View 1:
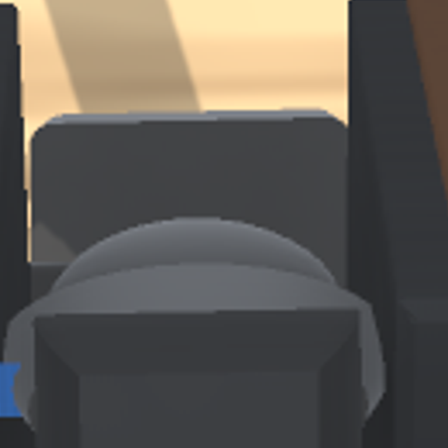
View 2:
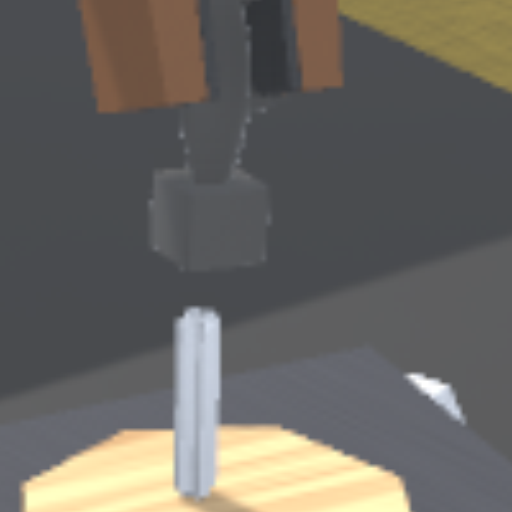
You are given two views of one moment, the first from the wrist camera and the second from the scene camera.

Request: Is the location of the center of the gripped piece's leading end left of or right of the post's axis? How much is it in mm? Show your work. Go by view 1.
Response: Leading end at [192, 260], post at [228, 206]
Gap along the axis ≈ 7.4 mm
Pushed straight on, it lands at [179, 263]
Its miss has a component of 49.6 px left
Scale that way ≈ 22.16 px/mm
Offset = 49.6 / 22.16 = 2.2 mm
Final answer: Left, 2.2 mm

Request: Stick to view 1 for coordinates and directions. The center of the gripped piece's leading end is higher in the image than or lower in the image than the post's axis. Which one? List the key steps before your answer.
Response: Leading end at [192, 260], post at [228, 206]
Gap along the axis ≈ 7.4 mm
Pushed straight on, it lands at [179, 263]
Its miss has a component of 57.1 px down in the image
Scale that way ≈ 22.32 px/mm
Offset = 57.1 / 22.32 = 2.6 mm
Final answer: Lower

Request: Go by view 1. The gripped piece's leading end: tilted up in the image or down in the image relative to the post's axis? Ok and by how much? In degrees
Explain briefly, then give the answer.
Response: Leading end at [192, 260]
50 mm back along its center line: [198, 406]
If it were straight, that would be at [345, 216]
The difference has a component of 190.5 px down in the image
At about 37.53 px/mm, that's 190.5 / 37.53 = 5.1 mm
Its tail end leans asin(5.1 / 50) = 6° that way, so its leading end points up in the image
Final answer: Up, 6°
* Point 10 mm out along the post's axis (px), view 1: [251, 197]
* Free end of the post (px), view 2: [199, 311]
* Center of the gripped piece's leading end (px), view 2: [207, 255]
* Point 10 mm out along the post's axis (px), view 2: [201, 248]
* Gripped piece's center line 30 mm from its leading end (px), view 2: [218, 52]
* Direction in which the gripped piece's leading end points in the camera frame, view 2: [-0.03, 0.95, 0.30]
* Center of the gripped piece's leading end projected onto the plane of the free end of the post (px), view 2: [205, 301]
